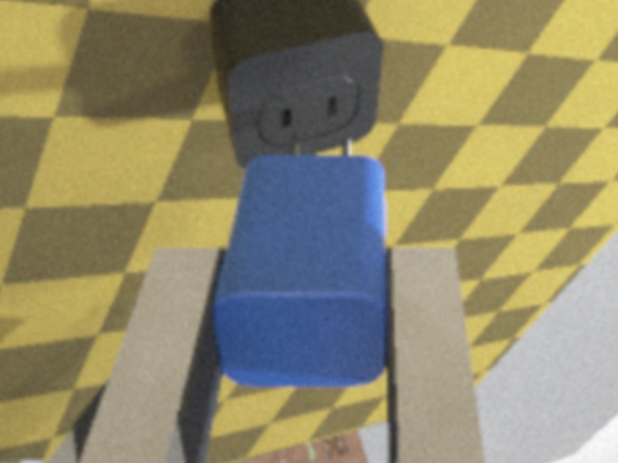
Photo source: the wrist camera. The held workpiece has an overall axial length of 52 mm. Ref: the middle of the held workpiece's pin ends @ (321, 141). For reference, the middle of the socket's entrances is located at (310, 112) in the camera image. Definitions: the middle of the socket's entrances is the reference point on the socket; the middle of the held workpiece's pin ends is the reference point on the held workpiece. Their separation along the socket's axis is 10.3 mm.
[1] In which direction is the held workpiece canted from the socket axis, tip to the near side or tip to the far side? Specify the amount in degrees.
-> 17.0° to the far side
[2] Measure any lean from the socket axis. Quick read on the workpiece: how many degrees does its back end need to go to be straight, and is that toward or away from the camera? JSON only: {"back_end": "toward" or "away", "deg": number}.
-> {"back_end": "away", "deg": 17.0}
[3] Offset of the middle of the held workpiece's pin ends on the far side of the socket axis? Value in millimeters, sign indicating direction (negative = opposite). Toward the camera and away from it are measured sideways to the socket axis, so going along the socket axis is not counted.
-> -1.0
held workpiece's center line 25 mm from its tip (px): (313, 220)
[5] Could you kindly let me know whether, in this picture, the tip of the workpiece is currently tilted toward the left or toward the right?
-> The tip is tilted toward the right.
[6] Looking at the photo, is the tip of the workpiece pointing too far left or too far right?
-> It's pointing too far right.
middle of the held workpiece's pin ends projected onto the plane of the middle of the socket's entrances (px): (309, 110)
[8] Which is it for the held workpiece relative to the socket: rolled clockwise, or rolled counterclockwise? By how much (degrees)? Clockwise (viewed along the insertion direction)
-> 1.2° counterclockwise
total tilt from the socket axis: 24.4°
